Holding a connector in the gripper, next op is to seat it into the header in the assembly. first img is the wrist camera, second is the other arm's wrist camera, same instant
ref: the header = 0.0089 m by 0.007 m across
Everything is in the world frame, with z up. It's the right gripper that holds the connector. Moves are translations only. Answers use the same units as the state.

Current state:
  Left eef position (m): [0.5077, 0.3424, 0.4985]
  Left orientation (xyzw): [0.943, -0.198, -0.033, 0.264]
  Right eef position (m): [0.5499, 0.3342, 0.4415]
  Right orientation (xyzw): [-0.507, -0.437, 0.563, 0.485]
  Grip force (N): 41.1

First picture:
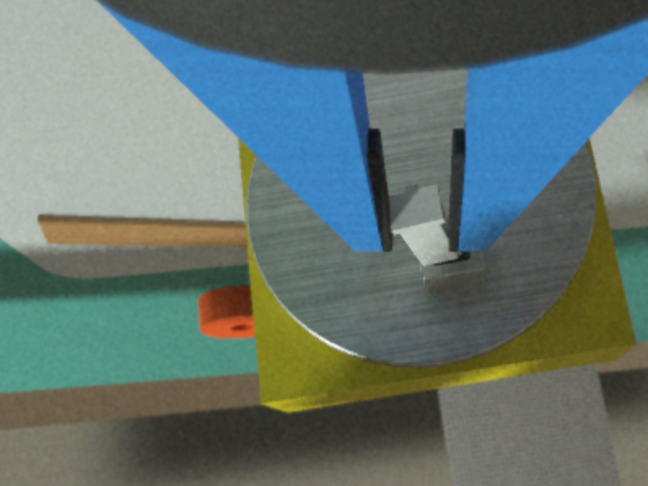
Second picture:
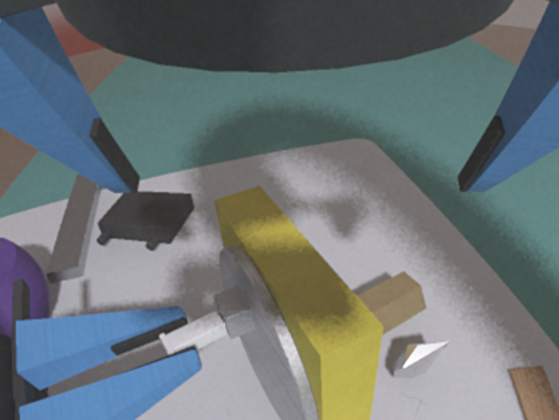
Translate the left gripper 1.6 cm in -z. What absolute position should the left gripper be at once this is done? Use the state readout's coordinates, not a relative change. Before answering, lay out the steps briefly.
Now at [0.5077, 0.3424, 0.4985]
Move by [0.0000, 0.0000, -0.0160]
x: 0.5077 + 0.0000 = 0.5077
y: 0.3424 + 0.0000 = 0.3424
z: 0.4985 - 0.0160 = 0.4825
Final answer: [0.5077, 0.3424, 0.4825]
